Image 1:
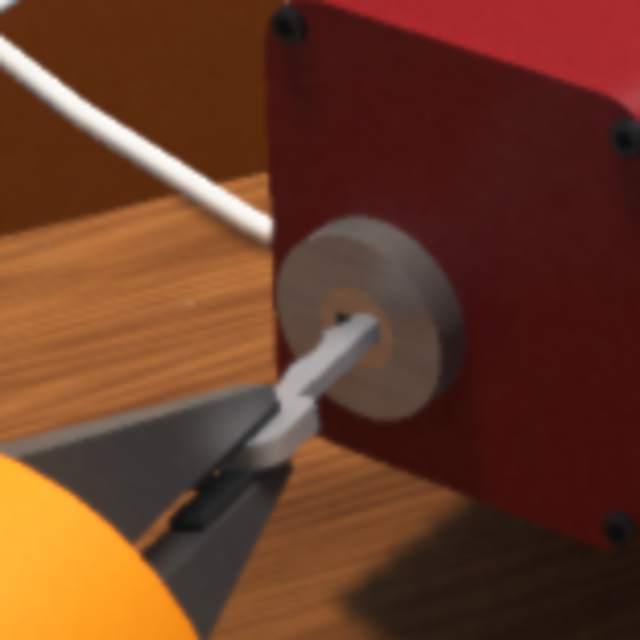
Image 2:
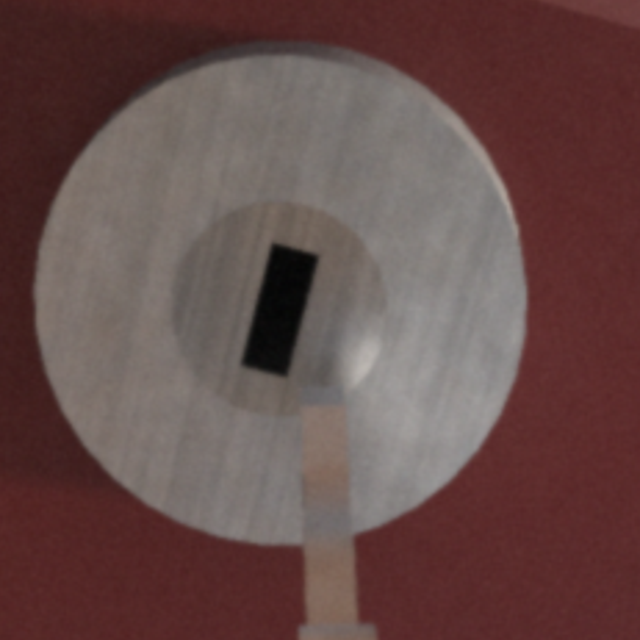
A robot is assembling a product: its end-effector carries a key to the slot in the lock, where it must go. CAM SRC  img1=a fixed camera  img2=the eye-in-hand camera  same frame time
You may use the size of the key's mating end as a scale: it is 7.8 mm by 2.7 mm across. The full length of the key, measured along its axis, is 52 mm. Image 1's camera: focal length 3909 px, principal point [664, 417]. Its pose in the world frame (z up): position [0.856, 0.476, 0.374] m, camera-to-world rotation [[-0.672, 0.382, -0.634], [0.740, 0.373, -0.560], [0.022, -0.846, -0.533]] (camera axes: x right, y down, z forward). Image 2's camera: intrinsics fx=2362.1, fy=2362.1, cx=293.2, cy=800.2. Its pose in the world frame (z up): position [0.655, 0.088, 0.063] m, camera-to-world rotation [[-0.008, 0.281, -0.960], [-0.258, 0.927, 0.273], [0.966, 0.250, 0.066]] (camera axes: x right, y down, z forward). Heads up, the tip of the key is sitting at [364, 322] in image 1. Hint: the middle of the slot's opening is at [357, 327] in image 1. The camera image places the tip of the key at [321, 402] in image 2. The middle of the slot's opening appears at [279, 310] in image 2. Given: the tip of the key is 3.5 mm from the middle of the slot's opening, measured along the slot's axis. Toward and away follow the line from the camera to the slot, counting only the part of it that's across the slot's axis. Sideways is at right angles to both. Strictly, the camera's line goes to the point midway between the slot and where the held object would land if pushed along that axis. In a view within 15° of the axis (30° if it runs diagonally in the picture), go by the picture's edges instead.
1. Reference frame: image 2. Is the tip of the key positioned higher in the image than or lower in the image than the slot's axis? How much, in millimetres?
Lower, 4.9 mm

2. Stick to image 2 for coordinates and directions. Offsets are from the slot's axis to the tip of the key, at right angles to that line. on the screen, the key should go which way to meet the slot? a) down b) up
b

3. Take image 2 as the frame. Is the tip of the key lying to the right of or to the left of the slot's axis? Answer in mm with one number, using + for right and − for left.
2.8

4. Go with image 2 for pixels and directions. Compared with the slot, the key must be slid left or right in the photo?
Left

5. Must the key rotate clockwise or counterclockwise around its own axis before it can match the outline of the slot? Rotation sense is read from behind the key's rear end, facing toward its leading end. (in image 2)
Clockwise

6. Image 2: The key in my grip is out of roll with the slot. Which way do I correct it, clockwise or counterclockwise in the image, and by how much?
Clockwise, by 15°.

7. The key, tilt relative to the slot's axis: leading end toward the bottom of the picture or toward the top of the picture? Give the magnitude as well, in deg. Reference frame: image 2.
Up, 15°

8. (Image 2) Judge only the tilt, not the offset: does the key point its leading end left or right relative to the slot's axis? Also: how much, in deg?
Left, 3°

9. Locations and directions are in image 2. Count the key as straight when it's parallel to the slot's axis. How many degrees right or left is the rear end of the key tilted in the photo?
3° right.

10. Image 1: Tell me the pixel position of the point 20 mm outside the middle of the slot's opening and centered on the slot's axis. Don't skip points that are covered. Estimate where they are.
[276, 383]

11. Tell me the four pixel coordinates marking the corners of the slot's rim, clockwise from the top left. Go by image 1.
[335, 311], [378, 326], [379, 344], [336, 328]

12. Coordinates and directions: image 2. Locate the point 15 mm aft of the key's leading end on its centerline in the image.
[327, 533]

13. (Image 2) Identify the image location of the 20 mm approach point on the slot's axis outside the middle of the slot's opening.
[260, 395]

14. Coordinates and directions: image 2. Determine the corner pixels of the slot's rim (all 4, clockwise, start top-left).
[271, 241], [320, 254], [287, 378], [239, 365]

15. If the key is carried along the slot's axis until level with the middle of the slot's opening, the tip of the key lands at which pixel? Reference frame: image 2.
[323, 387]

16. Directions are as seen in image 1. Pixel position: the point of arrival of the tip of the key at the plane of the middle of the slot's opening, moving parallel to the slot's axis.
[378, 313]
